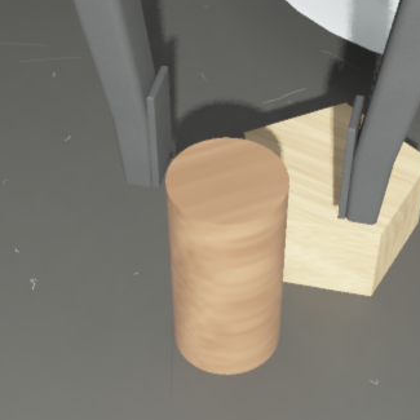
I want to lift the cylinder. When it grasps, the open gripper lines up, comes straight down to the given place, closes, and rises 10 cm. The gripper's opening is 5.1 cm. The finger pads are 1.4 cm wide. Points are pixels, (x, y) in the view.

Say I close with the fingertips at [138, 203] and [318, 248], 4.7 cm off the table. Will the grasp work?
Yes.
